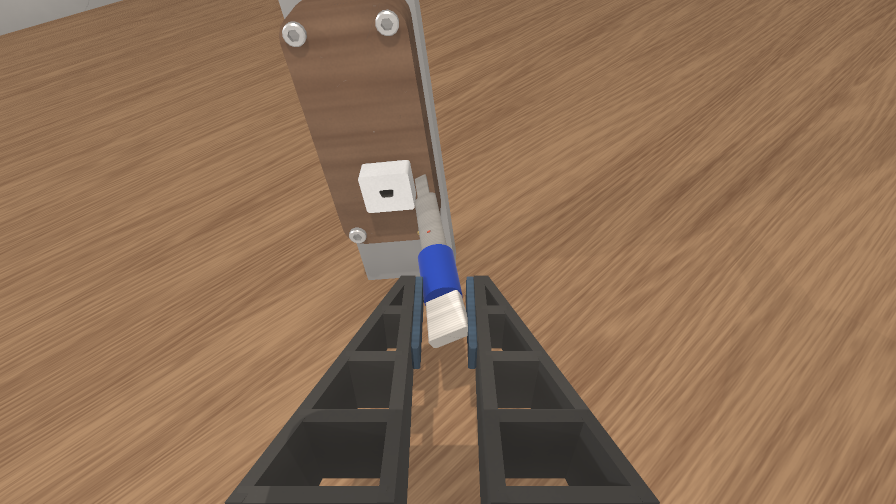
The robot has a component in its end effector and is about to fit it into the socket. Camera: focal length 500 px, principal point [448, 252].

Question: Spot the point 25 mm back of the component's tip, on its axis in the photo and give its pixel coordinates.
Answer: [430, 229]
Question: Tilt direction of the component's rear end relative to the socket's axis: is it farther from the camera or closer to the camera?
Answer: Farther
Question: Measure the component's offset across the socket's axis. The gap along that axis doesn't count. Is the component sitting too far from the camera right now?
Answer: No
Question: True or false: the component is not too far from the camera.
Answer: True
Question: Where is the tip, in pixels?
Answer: [421, 178]
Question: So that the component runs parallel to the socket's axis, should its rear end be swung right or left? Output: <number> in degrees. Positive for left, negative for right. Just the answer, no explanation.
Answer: 10
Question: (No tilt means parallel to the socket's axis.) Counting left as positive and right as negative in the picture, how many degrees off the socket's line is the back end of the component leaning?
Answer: -10°
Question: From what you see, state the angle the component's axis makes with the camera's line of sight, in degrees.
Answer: 39
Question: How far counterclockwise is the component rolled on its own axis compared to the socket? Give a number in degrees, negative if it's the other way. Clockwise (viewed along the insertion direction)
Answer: 19
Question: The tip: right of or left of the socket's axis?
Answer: Right
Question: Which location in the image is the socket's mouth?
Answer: [386, 193]
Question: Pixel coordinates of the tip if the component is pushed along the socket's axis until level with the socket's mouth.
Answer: [421, 177]
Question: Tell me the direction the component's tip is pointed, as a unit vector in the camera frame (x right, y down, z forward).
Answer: [-0.15, -0.72, 0.68]
